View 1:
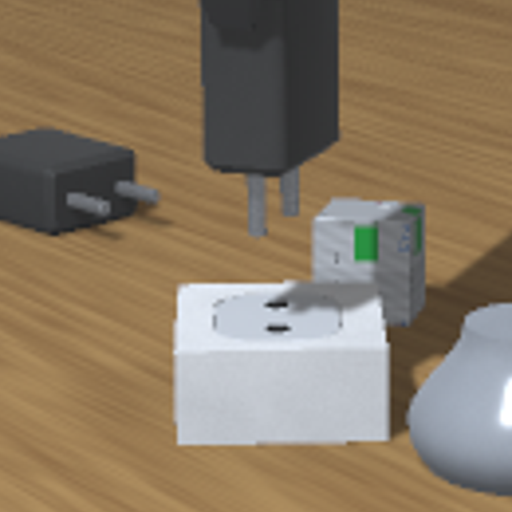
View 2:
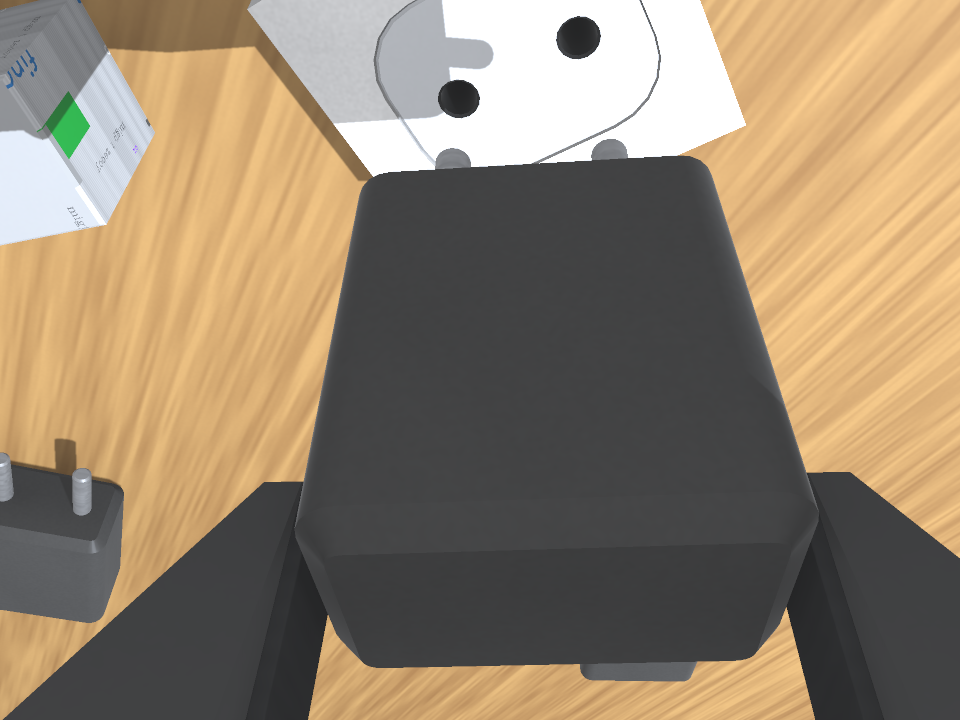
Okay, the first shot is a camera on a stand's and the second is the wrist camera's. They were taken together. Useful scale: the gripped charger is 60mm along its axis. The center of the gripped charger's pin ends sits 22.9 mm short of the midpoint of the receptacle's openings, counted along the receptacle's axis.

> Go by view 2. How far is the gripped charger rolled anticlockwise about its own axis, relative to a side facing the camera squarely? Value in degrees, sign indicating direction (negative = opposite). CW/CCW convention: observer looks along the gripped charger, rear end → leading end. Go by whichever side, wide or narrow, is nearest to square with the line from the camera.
-1

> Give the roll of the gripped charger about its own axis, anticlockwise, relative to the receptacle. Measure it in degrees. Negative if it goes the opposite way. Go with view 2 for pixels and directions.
-25

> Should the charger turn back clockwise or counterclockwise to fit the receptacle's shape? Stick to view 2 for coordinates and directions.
counterclockwise

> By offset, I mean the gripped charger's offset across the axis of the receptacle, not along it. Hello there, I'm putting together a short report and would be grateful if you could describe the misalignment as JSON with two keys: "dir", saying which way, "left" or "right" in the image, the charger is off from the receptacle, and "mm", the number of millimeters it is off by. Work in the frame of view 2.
{"dir": "right", "mm": 1}
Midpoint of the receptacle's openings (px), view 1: (277, 316)
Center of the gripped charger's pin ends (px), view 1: (274, 225)
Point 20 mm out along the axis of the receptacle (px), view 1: (275, 236)
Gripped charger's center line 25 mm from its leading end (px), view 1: (272, 122)
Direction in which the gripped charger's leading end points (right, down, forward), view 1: [0.02, 0.96, 0.26]
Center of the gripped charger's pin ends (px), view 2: (530, 156)
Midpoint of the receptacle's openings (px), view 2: (517, 69)
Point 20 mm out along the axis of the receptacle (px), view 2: (520, 145)
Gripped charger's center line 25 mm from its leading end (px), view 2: (537, 291)
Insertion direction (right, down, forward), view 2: [0.01, -0.72, 0.70]
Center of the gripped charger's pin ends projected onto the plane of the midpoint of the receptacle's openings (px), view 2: (525, 68)
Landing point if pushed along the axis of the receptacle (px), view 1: (275, 317)

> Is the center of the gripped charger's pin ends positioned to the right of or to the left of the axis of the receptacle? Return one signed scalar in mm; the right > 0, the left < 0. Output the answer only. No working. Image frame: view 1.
0
